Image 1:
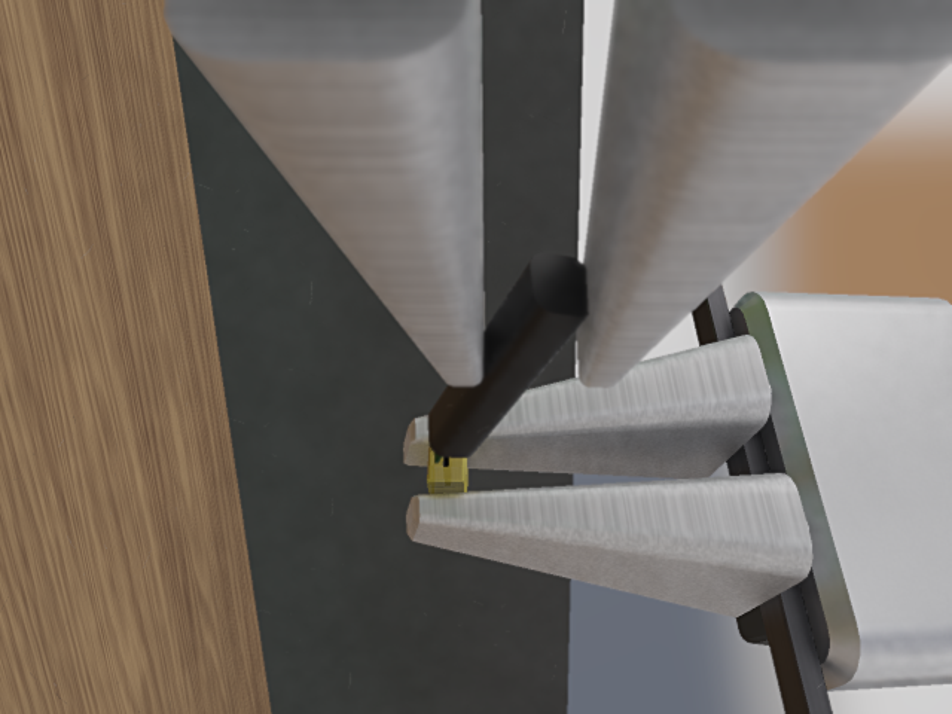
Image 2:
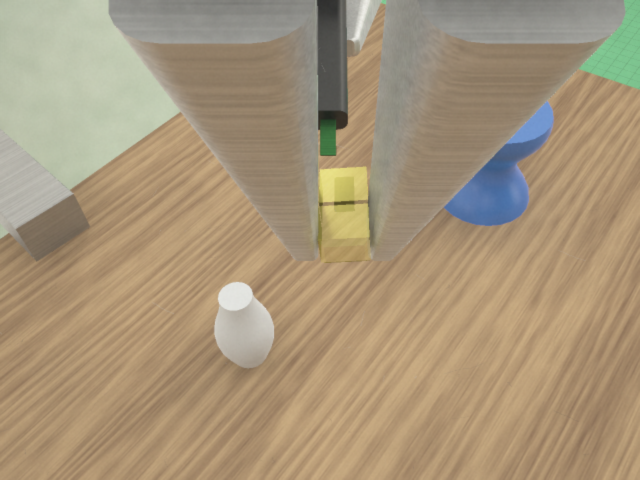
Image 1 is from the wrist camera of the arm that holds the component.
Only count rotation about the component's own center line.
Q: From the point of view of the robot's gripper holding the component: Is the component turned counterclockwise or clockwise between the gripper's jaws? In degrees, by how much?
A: Counterclockwise, 6°
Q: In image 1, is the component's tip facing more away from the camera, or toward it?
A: Away
